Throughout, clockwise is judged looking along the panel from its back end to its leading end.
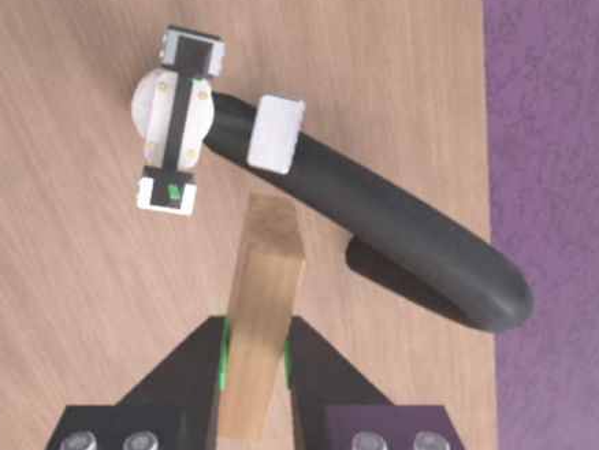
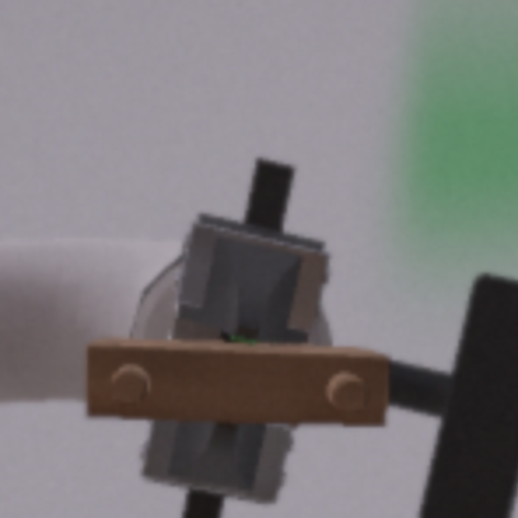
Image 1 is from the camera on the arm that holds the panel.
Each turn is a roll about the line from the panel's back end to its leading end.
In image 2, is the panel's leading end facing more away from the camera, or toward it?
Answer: toward
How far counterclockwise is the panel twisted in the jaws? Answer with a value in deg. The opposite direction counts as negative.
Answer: -10
